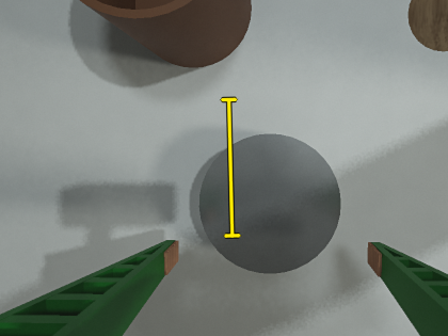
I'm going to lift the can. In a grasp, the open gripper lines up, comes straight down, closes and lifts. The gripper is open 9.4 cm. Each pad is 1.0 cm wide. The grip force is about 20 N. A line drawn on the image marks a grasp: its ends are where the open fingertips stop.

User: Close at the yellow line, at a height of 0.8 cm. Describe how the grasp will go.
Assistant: A finger hits the can on the way in.
